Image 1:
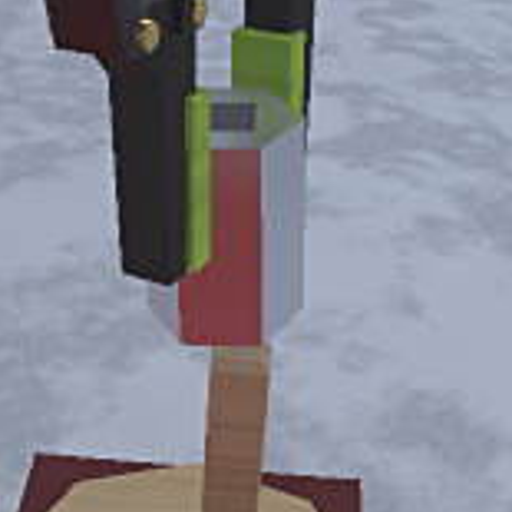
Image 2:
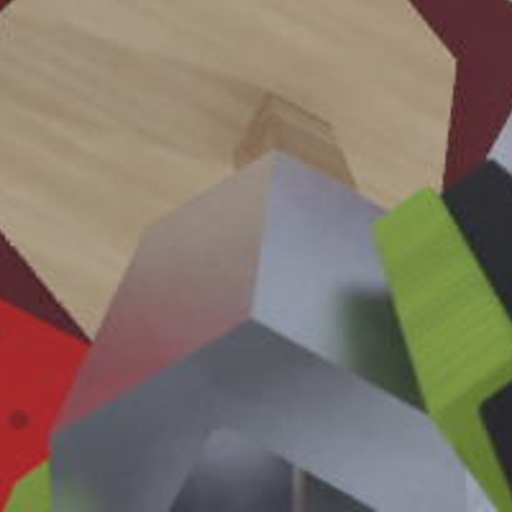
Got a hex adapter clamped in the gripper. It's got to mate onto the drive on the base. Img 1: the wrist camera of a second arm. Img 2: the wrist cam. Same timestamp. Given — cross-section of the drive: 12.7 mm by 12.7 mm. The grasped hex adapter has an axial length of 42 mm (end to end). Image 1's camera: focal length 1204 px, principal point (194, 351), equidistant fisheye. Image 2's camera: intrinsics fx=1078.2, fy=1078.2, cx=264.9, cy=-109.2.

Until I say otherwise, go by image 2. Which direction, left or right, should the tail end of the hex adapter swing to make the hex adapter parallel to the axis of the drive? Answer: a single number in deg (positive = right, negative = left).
5

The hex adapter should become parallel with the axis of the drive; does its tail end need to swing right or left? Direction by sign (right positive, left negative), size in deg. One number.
5

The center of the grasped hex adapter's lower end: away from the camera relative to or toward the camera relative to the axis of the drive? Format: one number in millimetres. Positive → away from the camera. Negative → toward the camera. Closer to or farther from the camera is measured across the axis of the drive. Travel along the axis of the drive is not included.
-1

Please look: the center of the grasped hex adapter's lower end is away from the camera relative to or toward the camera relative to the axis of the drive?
Toward

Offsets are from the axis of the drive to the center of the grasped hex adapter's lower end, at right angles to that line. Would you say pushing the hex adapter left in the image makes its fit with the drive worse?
Yes

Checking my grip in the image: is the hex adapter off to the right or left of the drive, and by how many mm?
Left, 4 mm

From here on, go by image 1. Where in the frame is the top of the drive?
(242, 348)

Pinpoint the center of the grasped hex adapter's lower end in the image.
(225, 307)

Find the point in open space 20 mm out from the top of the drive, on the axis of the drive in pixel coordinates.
(248, 263)

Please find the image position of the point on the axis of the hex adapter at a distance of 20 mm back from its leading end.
(223, 220)

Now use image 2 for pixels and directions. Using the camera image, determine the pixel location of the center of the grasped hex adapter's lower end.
(279, 297)

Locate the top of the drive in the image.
(310, 268)

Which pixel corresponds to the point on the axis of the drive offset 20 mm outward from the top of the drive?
(328, 345)

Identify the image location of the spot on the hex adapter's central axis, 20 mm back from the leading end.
(271, 391)

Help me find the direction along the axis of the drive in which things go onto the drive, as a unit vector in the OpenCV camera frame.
[-0.04, -0.02, 1.00]

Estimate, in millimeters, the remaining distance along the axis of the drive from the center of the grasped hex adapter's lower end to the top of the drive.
10 mm

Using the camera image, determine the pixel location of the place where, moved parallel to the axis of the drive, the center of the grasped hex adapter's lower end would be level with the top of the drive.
(274, 262)

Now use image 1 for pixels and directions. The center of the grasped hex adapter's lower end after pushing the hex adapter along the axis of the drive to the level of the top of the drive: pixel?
(222, 350)
